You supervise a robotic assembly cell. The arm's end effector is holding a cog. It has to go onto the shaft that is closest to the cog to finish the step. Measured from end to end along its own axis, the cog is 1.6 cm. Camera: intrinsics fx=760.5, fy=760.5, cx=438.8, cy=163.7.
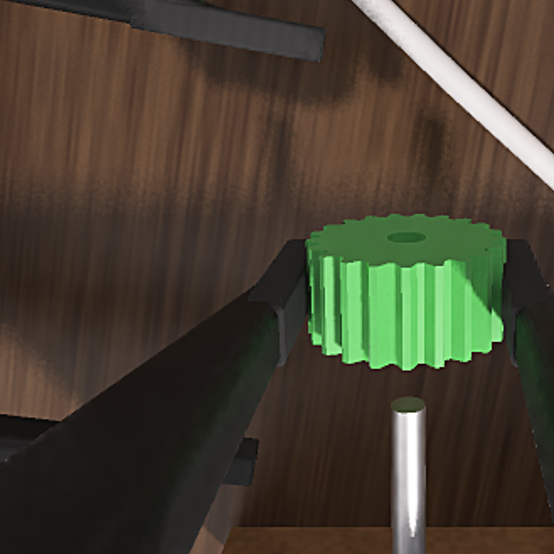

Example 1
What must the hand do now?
It's lined up and straight, so push it straight on.
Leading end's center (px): [407, 327]
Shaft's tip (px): [407, 404]
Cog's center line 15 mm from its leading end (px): [406, 244]
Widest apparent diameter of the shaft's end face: 35 px
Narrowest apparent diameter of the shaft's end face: 17 px
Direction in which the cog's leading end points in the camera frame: [0.00, 0.98, 0.18]
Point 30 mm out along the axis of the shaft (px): [406, 241]
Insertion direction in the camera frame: [0.00, 0.98, 0.17]
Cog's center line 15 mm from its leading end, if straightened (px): [406, 244]
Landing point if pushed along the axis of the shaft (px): [407, 404]
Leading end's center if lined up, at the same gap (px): [407, 327]
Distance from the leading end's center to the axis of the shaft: 0.2 mm
